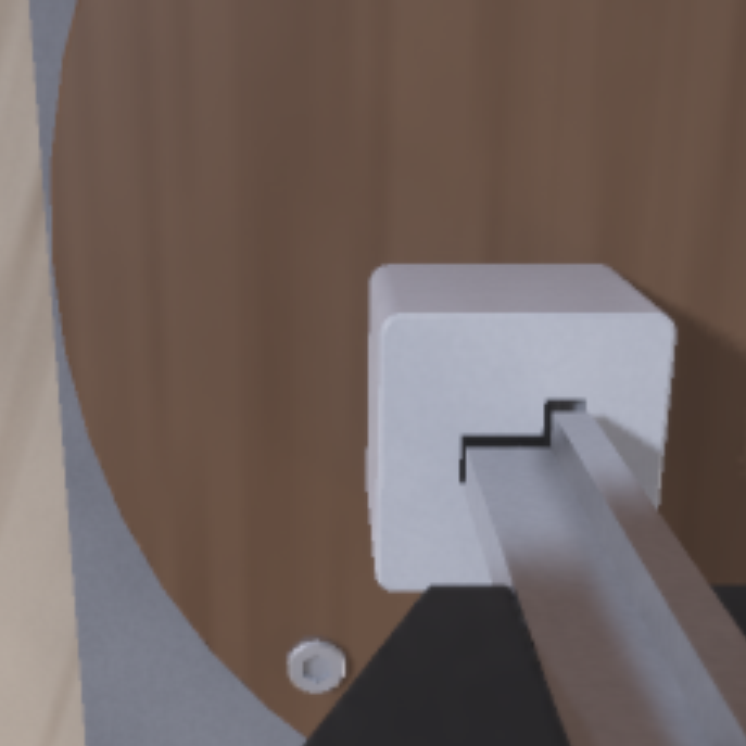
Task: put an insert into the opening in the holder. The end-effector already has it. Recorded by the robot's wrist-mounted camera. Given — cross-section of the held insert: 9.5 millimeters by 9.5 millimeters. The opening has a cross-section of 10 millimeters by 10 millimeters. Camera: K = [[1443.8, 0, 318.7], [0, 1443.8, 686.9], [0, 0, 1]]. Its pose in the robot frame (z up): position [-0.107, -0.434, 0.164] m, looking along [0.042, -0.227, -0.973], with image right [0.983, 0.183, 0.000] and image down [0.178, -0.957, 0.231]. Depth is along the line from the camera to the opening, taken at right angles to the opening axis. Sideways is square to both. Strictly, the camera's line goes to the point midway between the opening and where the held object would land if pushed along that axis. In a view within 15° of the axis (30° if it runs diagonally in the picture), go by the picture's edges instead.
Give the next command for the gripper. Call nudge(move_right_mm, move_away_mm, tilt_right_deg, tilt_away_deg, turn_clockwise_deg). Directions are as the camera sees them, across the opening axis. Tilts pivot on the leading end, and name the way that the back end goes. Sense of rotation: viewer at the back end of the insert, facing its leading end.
nudge(0.1, 0.0, 0, 0, 0)
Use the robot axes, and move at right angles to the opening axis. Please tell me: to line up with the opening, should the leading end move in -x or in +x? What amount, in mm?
0.1 mm +x
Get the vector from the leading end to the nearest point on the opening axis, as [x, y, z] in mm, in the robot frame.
[0.1, 0.1, 0.0]
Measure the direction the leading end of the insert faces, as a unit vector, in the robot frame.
[-0.04, 0.20, -0.98]
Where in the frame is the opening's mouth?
(521, 459)
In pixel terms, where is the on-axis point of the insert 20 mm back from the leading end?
(563, 555)
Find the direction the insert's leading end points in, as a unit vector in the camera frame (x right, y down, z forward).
[0.00, -0.42, 0.91]
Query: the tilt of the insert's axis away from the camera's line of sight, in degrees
18
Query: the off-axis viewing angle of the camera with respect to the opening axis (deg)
18
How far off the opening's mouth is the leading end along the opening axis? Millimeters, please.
3.1 mm
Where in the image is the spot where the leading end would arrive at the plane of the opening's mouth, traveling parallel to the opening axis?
(520, 460)
